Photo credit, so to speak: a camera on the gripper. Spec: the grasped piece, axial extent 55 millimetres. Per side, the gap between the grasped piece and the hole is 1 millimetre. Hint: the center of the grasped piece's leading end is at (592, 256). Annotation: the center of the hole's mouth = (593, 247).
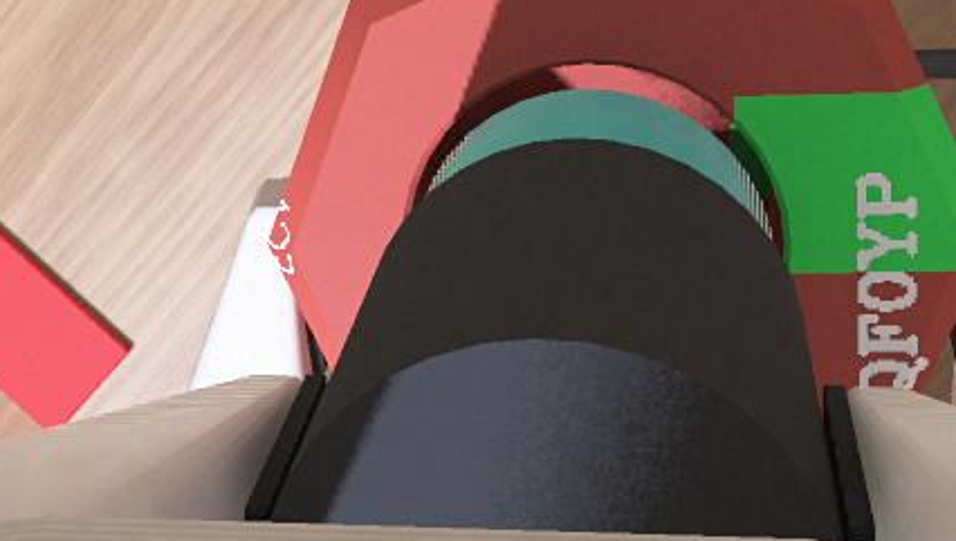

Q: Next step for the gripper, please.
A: It's lined up and straight, so slide it straight in.

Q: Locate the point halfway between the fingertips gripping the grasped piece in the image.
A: (571, 424)

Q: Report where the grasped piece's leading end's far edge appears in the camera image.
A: (574, 411)

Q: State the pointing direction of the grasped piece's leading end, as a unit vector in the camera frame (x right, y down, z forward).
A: [0.14, -0.22, 0.97]

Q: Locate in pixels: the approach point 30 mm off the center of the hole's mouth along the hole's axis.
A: (575, 402)

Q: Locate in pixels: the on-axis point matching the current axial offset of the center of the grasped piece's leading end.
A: (592, 256)

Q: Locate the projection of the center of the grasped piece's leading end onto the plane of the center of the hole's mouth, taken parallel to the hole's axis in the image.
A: (593, 247)
